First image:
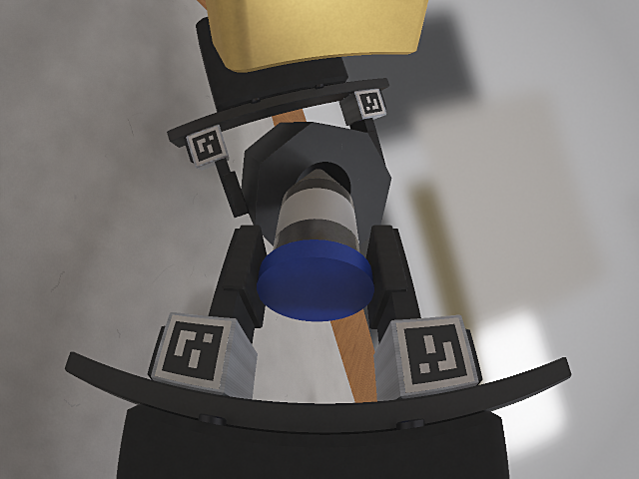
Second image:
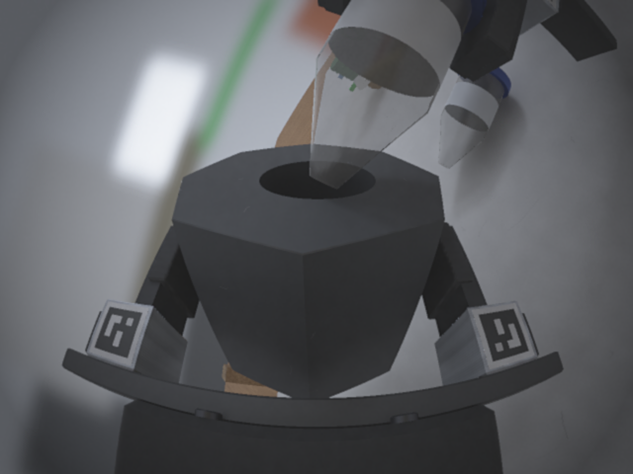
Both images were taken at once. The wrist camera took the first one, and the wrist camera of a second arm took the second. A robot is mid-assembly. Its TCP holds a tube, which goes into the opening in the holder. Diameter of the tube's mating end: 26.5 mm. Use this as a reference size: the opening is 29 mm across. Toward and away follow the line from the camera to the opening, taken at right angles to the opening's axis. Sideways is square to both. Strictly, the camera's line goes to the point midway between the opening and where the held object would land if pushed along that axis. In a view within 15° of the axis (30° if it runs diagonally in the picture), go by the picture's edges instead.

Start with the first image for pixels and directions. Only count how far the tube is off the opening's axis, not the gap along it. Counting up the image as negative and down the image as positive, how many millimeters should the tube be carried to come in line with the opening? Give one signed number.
+6 mm
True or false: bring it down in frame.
True
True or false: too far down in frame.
False
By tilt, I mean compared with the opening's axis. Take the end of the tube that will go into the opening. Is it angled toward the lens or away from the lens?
Away from the lens
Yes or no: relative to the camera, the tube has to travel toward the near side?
No
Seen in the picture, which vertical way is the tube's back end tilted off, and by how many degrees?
Down, 28°
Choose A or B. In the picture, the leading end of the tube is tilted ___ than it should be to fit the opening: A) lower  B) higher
B
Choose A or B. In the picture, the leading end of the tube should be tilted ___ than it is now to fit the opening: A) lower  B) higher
A
